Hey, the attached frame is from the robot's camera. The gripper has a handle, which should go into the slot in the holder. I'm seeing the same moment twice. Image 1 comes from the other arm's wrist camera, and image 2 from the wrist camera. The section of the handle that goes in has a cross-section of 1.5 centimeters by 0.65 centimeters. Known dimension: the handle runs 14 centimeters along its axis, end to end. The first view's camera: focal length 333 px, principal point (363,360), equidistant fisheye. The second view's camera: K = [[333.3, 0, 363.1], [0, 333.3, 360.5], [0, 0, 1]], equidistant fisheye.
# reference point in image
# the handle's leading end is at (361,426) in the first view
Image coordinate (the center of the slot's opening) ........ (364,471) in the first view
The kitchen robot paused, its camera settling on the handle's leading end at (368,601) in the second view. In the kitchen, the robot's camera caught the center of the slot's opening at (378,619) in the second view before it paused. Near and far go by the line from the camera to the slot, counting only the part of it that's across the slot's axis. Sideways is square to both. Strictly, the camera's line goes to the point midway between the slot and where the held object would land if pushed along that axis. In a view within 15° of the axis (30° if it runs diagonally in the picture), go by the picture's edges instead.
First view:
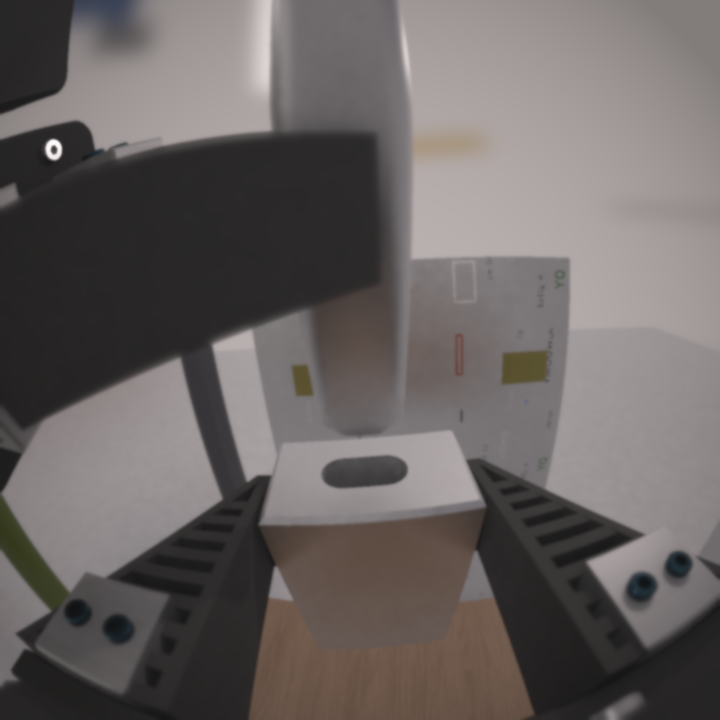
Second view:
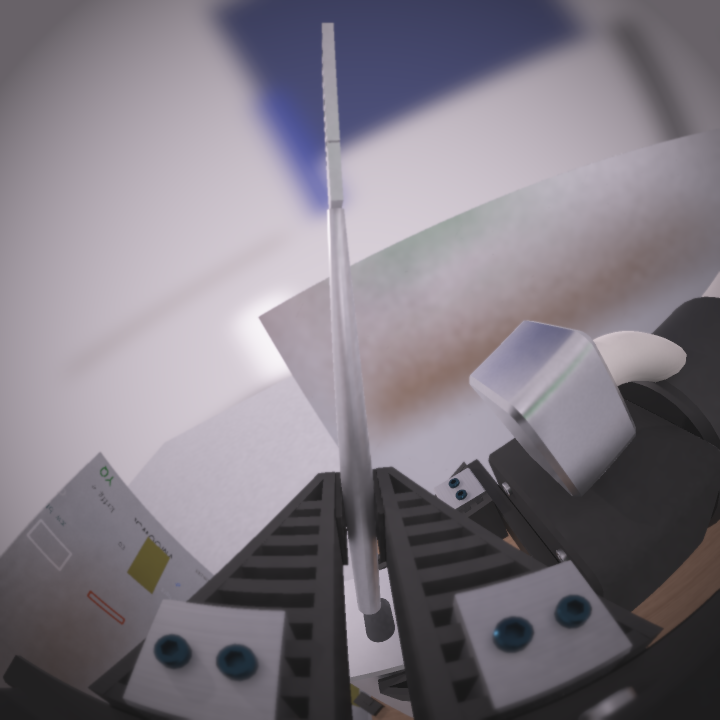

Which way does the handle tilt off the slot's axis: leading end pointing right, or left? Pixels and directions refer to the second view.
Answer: left
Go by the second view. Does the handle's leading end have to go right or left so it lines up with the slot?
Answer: left
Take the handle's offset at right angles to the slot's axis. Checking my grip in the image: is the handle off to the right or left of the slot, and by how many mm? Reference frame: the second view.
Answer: Right, 1.1 mm
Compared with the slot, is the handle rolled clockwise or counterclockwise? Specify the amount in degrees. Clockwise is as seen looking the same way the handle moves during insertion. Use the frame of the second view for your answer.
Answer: 0.6 deg clockwise
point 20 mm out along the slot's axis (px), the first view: (357,385)
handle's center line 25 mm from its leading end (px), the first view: (353,310)
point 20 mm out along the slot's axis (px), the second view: (354,590)
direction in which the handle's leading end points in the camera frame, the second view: [0.06, 0.97, 0.25]
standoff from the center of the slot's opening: 11.9 mm
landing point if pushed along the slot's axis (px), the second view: (381,617)
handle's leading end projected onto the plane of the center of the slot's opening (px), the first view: (365,474)
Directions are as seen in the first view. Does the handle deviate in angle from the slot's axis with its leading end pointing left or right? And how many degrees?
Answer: 0.3 deg left
